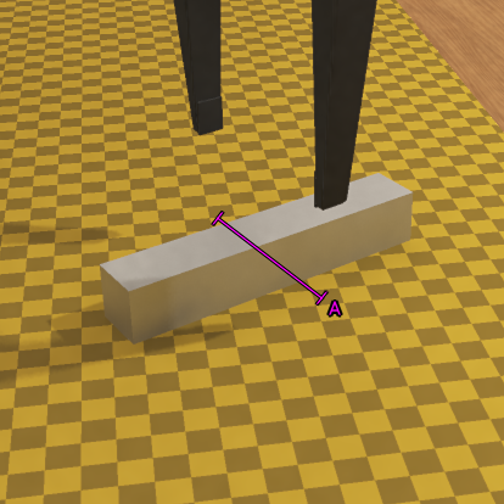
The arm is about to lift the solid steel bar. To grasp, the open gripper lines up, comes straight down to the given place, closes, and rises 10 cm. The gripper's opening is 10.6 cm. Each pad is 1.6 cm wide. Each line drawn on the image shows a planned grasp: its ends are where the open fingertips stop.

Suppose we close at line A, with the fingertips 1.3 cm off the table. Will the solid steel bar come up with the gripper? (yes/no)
yes
